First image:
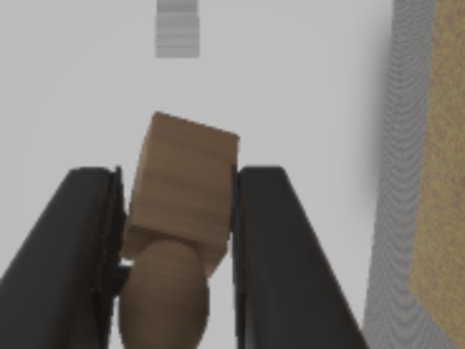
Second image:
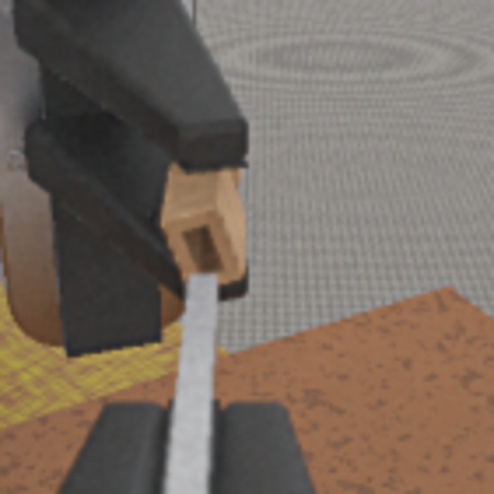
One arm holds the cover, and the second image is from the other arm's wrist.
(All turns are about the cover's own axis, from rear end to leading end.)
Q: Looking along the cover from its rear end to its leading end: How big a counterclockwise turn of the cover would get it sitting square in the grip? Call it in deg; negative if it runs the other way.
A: 18

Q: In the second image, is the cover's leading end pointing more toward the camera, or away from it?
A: Toward

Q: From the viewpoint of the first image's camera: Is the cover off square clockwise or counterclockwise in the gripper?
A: Clockwise

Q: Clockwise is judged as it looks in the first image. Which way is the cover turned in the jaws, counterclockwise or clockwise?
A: Clockwise
